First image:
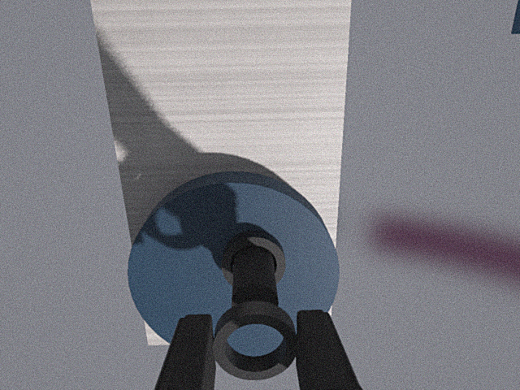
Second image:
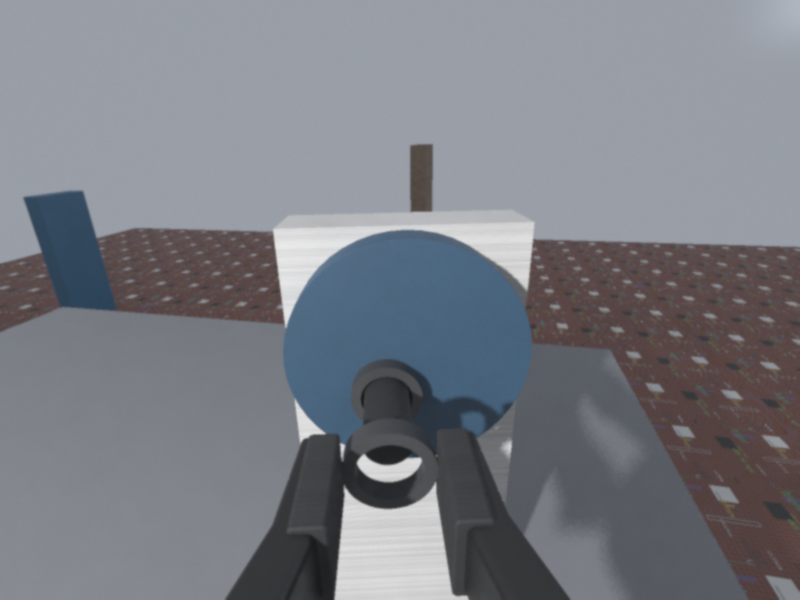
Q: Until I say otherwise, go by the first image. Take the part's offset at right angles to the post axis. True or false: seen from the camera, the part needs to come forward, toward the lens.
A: True
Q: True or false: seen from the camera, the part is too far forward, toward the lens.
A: False
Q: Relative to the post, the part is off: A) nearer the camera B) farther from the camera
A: B
